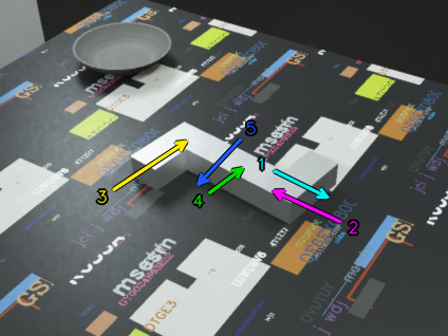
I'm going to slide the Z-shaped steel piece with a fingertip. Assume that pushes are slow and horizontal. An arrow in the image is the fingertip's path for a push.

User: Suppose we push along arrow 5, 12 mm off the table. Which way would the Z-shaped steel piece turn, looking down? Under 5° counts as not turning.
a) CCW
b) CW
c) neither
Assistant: a
